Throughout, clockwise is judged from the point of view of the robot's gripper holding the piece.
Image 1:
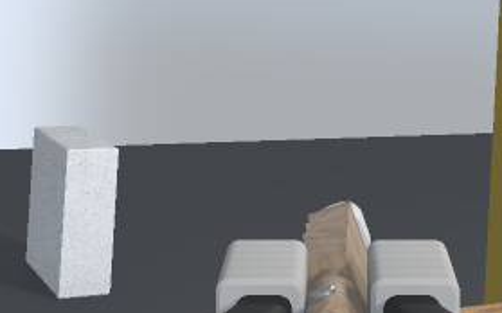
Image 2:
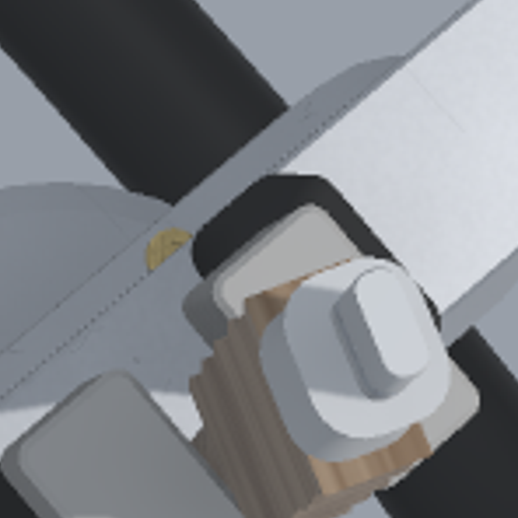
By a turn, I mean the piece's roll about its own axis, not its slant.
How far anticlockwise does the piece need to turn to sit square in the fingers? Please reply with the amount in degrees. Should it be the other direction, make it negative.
-19
